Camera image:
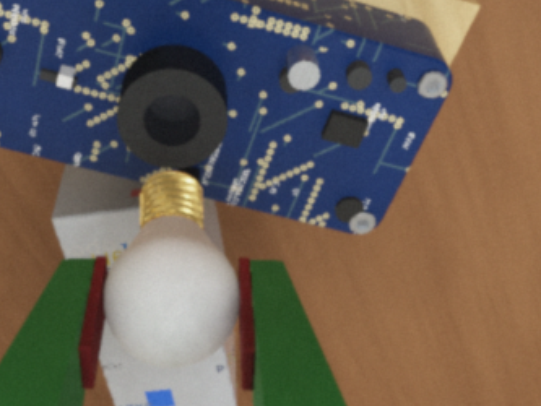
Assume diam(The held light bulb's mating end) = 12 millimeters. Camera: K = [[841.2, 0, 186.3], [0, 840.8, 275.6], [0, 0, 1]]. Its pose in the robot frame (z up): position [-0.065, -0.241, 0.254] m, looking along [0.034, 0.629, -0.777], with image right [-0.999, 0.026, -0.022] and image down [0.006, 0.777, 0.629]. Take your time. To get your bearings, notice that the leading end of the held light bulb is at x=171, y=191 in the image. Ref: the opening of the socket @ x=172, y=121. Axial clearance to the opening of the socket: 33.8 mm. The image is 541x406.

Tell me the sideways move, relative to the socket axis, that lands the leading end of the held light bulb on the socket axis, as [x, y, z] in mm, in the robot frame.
[1.2, 3.1, 0.0]

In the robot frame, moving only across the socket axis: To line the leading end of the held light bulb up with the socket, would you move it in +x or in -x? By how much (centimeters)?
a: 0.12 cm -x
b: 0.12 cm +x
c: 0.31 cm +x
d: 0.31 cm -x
b

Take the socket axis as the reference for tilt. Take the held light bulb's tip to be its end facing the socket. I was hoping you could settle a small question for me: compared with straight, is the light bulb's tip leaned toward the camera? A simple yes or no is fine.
Yes

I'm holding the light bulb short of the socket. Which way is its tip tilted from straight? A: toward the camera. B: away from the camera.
A

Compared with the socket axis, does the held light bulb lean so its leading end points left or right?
left

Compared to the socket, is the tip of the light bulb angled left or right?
Left.

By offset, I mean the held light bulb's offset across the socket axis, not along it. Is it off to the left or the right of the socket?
right

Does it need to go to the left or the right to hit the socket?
left

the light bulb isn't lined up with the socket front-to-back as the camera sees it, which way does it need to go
back, away from the camera

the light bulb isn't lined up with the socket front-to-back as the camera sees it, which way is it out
forward, toward the camera

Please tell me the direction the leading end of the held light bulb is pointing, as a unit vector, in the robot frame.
[0.03, -0.20, -0.98]

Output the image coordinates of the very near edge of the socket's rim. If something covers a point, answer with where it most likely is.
x=173, y=94

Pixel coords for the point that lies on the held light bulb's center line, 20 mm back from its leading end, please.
x=171, y=271

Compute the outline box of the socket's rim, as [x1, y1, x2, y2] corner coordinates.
[143, 94, 200, 146]

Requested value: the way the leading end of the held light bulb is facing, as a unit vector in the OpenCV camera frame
[-0.01, -0.77, 0.64]

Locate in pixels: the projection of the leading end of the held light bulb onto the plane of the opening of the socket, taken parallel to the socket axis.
x=177, y=108

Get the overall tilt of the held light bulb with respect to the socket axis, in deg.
11.5 degrees
